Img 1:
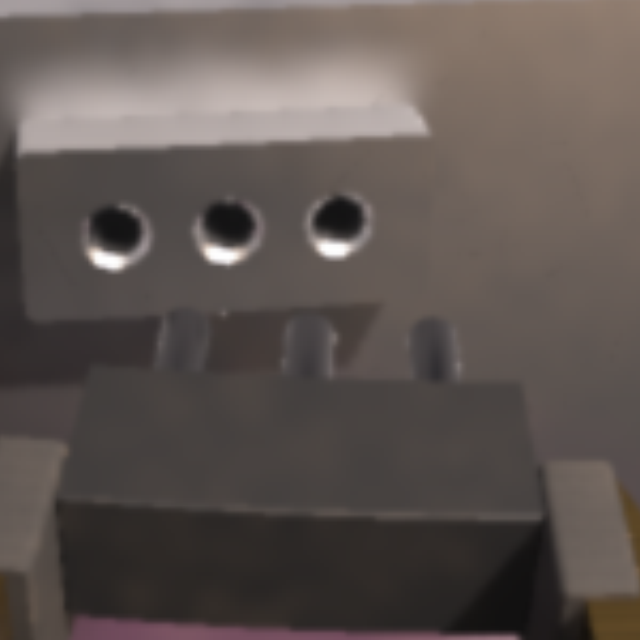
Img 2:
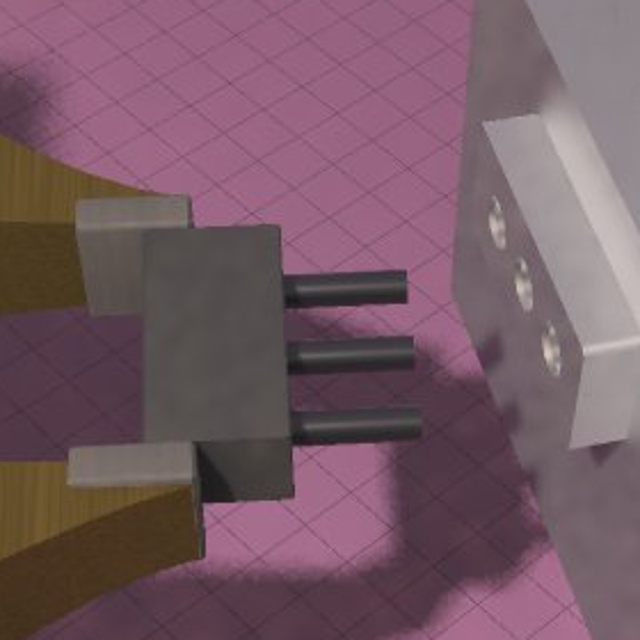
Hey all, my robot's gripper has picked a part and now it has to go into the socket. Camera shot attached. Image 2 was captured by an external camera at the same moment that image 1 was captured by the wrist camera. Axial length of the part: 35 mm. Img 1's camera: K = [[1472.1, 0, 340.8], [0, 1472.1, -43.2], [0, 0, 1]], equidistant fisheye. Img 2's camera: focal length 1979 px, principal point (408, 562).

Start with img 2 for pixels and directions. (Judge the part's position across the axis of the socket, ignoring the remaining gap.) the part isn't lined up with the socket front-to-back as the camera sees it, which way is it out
forward, toward the camera
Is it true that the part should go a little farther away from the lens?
Yes
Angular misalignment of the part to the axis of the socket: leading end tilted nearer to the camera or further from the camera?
Nearer
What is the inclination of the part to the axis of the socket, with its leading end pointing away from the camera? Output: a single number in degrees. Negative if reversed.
-8.7
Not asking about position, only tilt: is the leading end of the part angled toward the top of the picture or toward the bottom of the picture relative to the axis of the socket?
Down
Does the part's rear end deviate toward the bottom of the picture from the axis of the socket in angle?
No
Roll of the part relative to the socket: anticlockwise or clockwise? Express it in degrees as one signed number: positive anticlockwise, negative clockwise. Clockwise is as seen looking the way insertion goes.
-0.3
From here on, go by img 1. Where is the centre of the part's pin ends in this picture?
(309, 333)
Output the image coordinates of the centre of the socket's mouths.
(229, 230)
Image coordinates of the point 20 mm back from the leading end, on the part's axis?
(303, 457)
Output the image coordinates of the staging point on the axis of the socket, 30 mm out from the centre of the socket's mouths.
(272, 384)
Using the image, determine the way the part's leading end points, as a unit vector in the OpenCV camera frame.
[0.01, -0.31, 0.95]
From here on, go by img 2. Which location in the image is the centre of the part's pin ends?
(413, 352)
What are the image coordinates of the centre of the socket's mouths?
(523, 284)
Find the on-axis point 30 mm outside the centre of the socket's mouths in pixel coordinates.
(308, 324)
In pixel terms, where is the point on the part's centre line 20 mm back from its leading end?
(263, 359)
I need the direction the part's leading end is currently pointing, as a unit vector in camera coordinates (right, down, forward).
[1.00, -0.05, 0.06]
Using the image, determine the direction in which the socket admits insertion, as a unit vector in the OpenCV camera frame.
[0.96, -0.20, 0.19]
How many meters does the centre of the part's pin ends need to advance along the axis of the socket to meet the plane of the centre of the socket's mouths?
0.0170 m
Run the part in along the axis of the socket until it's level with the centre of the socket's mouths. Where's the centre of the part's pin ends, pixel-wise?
(534, 329)
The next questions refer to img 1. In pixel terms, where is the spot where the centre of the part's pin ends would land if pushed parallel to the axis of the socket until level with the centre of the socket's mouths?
(281, 251)
